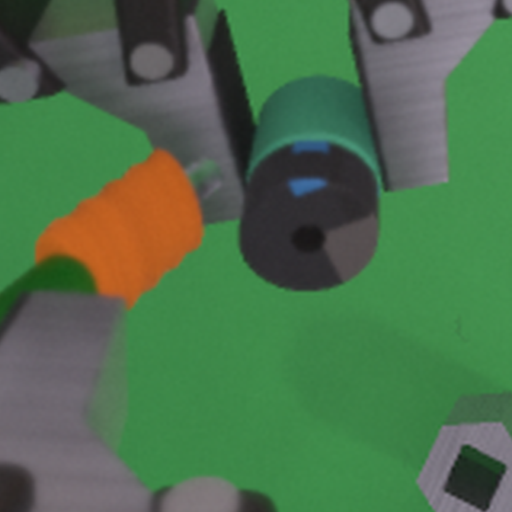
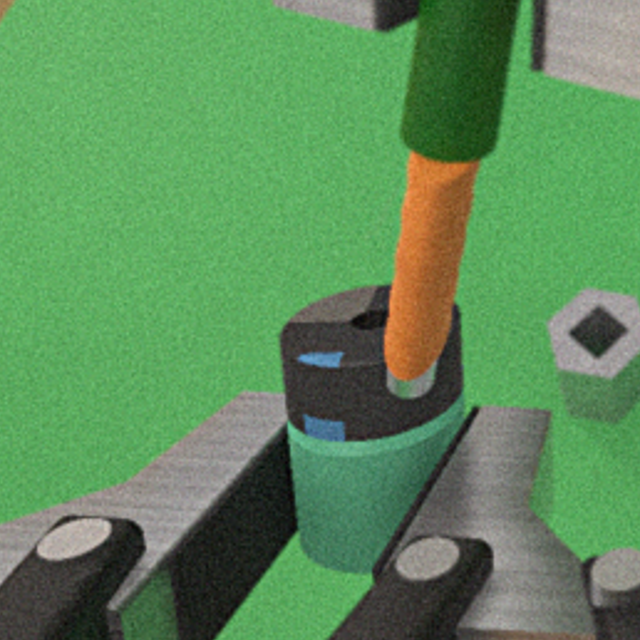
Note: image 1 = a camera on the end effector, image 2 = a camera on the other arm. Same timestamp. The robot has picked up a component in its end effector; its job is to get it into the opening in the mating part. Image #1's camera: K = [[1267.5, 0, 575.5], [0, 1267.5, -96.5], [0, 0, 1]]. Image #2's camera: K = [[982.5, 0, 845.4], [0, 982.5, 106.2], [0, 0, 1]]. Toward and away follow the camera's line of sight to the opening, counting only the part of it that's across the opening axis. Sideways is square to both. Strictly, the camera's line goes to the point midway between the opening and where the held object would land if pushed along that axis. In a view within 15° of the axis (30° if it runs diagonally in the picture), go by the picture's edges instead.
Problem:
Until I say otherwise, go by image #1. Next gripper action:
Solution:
Tilt the component's tail end 20° right and 10° to the far side, pivoting on its tip. Move the component 12.0 mm right and 8.1 mm to the far side. Then slide it straight in.
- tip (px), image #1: x=207, y=174
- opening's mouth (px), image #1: x=308, y=239
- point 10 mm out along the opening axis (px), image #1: x=302, y=299
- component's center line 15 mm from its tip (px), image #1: x=135, y=231
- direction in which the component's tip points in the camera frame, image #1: [0.18, -0.16, 0.97]
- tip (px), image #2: x=409, y=381
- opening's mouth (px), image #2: x=372, y=319
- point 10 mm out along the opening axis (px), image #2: x=365, y=223
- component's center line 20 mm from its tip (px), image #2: x=438, y=207
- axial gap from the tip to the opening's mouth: 1.1 mm
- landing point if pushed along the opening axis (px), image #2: x=410, y=392
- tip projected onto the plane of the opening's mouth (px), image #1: x=208, y=168
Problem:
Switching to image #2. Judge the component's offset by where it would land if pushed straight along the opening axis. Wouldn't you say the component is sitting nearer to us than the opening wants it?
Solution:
Yes
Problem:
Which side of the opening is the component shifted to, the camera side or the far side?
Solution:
The camera side, 14.2 mm.
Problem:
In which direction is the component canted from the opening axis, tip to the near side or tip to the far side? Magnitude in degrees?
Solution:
22° to the far side
